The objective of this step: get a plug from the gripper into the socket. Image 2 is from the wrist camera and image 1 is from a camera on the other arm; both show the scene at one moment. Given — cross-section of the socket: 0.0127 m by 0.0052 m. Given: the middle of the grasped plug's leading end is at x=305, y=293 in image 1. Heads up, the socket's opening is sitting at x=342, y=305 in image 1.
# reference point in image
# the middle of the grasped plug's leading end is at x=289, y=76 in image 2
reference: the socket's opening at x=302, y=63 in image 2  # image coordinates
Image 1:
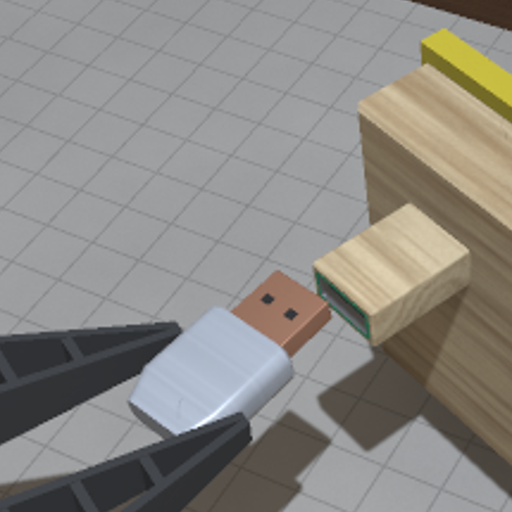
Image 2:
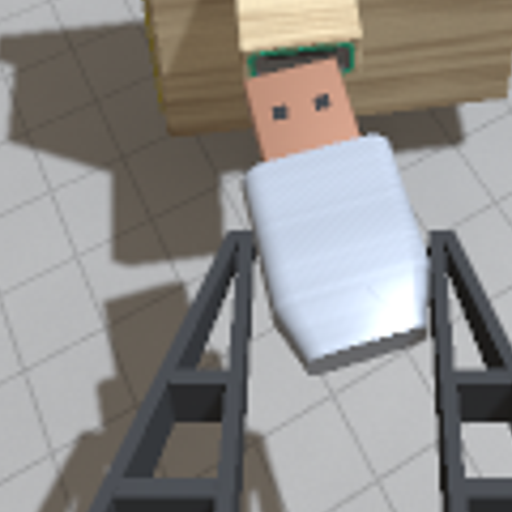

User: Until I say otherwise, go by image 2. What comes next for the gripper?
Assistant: Tilt the plug's tail end 8 deg left and 5 deg closer to the camera, pivoting on its tip. Shift the plug 2 mm right and 6 mm farther from the camera. Then push it straight in.
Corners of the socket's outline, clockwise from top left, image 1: x=318, y=274, x=365, y=316, x=367, y=336, x=321, y=295
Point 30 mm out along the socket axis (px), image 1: x=198, y=398
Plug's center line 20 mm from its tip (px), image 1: x=220, y=371
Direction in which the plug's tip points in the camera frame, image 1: [0.63, -0.67, 0.39]
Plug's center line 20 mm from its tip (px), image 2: x=333, y=227
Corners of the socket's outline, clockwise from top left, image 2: x=253, y=56, x=349, y=46, x=349, y=69, x=255, y=79
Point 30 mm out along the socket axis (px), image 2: x=330, y=283
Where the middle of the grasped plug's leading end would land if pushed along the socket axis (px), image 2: x=285, y=39
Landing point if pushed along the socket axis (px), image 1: x=332, y=276
